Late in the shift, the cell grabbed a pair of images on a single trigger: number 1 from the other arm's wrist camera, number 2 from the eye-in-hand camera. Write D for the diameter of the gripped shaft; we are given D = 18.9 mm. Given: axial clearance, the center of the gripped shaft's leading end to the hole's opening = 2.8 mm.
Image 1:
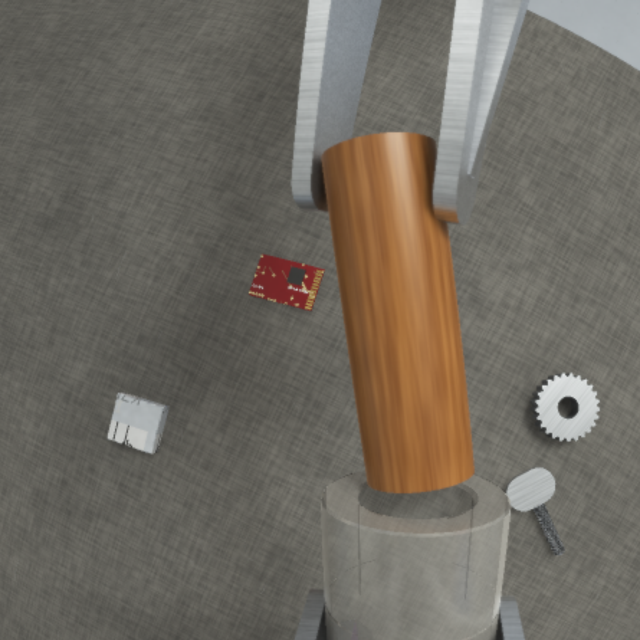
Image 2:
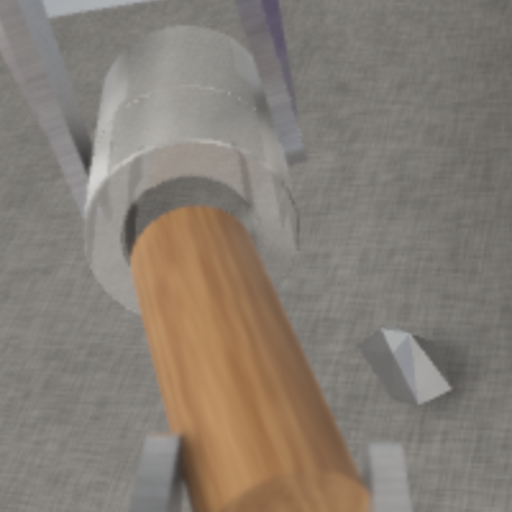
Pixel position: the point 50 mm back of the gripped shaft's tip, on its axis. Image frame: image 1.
(383, 186)

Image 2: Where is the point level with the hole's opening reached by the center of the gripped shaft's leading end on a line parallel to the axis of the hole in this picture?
(192, 251)

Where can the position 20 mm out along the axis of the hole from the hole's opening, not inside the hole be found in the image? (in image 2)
(196, 314)

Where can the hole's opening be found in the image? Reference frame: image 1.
(416, 494)

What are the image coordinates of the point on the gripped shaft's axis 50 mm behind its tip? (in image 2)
(275, 494)

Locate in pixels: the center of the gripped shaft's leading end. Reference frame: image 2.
(192, 261)

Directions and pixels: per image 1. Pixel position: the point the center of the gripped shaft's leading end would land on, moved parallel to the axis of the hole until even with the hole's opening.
(420, 490)

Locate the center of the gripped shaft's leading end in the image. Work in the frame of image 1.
(420, 475)

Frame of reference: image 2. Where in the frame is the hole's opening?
(192, 238)

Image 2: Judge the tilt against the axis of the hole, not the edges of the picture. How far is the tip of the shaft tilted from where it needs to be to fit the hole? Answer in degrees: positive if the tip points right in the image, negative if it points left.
-8.8°

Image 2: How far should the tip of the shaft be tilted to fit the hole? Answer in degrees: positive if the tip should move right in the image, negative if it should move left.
+8.8°

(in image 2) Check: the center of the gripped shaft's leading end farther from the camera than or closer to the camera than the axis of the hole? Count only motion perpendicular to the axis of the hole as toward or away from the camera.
farther

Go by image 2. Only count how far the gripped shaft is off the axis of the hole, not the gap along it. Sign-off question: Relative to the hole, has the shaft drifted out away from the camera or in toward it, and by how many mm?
Out away from the camera, 2.3 mm
